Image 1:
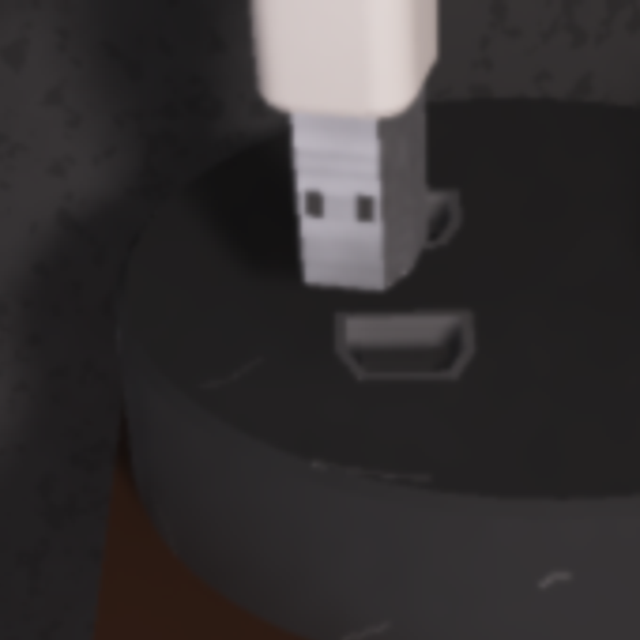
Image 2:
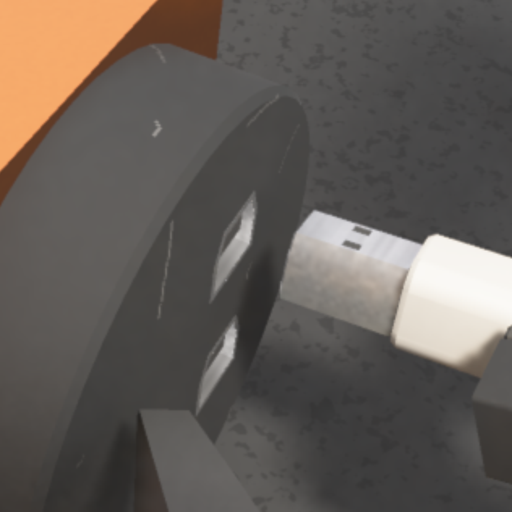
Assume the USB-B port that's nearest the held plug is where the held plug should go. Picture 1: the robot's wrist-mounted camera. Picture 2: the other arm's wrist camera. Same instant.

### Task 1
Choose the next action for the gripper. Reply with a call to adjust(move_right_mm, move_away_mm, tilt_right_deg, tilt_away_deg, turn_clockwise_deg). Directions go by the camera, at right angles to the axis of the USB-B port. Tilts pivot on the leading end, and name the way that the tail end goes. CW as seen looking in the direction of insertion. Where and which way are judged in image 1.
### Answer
adjust(3.3, -0.9, 3, 3, -16)
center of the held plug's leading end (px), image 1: (359, 261)
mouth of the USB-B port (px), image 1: (405, 344)
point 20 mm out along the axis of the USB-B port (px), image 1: (408, 39)
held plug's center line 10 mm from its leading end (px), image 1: (350, 112)
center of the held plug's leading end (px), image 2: (296, 250)
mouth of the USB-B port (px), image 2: (235, 243)
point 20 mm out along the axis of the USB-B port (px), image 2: (421, 320)
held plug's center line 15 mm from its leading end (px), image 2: (440, 298)
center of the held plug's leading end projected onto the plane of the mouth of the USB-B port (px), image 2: (247, 230)
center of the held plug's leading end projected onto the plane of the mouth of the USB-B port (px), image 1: (360, 338)

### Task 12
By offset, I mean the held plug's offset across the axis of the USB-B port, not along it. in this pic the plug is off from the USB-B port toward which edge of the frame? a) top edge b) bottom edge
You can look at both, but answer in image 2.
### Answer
a

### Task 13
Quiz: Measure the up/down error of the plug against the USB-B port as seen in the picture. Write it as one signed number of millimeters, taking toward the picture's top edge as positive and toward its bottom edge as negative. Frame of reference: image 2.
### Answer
+1.7 mm
